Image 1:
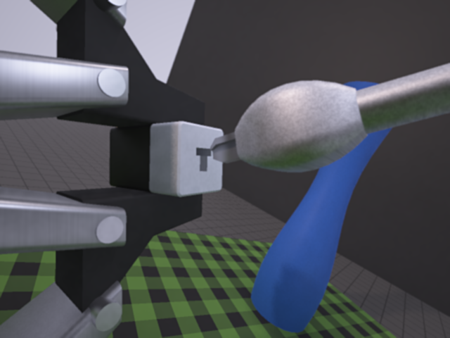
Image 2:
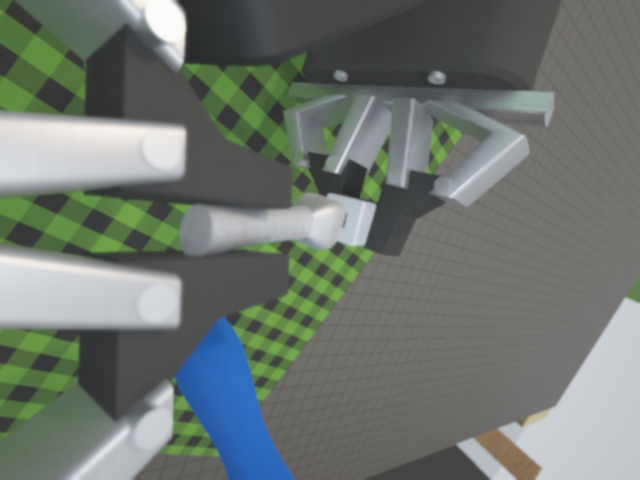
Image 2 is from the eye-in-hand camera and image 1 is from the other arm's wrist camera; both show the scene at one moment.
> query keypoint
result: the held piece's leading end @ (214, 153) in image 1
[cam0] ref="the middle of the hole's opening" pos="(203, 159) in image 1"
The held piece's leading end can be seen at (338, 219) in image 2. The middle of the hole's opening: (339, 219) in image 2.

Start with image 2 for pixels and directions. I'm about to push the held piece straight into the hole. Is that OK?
No. Swing the held piece's tail end 3° toward the top of the picture and 13° to the far side, pivoting on its tip. Roll it 5° counterclockwise, as seen from its tail end. Shift the held piece 1.3 mm to the far side. Then guide it straight in.
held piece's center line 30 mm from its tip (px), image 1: (387, 106)
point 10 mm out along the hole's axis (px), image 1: (244, 161)
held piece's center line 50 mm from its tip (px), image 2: (245, 227)
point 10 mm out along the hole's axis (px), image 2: (322, 217)
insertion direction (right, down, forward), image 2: [0.58, -0.02, 0.81]
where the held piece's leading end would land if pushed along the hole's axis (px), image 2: (343, 219)
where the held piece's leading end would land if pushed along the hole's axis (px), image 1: (203, 153)

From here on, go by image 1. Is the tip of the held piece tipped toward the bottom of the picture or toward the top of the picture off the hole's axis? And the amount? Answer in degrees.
down, 13°
